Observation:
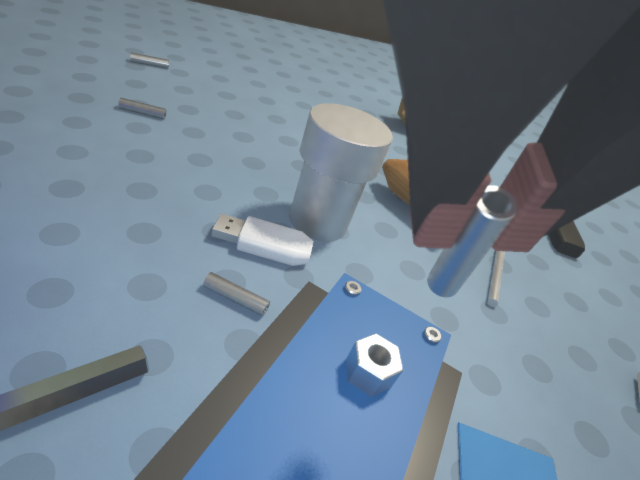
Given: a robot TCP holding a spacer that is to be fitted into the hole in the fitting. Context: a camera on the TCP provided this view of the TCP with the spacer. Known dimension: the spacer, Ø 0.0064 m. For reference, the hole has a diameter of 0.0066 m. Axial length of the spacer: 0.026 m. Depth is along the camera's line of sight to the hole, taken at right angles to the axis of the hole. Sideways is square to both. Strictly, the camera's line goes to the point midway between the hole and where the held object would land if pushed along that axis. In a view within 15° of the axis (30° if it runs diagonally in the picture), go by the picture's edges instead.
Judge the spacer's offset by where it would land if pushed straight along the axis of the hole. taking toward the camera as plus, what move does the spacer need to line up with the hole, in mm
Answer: -4 mm

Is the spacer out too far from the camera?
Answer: No

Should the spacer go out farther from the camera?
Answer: Yes

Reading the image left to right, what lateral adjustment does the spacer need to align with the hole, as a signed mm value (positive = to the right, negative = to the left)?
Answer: -3 mm

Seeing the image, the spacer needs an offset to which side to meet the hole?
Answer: The left

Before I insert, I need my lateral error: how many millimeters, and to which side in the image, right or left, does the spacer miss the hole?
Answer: 3 mm, right

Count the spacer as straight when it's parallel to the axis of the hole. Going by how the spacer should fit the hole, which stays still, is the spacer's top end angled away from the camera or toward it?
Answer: The top end is angled 21 degrees toward the camera.

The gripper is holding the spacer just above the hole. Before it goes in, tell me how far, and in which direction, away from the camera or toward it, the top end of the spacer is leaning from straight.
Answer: 21 degrees, toward the camera

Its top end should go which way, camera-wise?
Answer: Away from the camera.
